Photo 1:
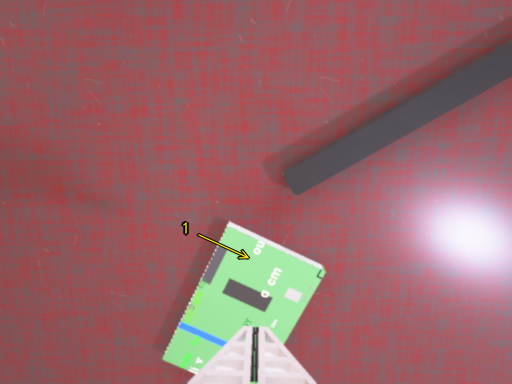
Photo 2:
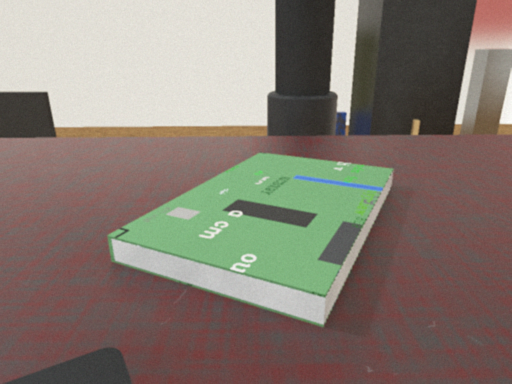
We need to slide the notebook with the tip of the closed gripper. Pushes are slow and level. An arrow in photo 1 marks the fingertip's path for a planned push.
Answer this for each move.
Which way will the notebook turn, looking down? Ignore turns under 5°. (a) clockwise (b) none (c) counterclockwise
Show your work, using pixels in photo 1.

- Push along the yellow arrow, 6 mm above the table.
Center of mass: (241, 313)
Path: (198, 234) to (247, 257)
Looking along the push, its line passes 47 mm left of the center of mass.
Pushing on the left turns it clockwise.
Answer: a
